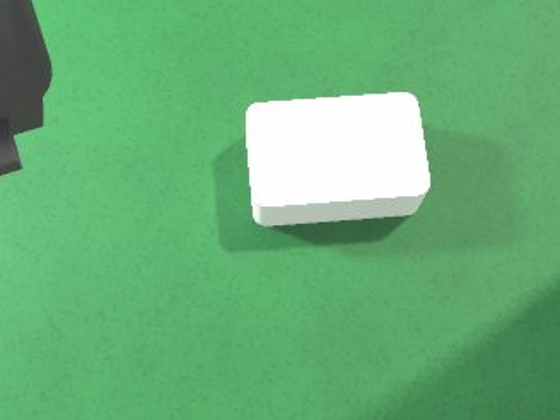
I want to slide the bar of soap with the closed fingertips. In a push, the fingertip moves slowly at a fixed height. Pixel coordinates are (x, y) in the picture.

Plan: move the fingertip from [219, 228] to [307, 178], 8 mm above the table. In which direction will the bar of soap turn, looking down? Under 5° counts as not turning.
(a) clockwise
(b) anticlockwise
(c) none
c
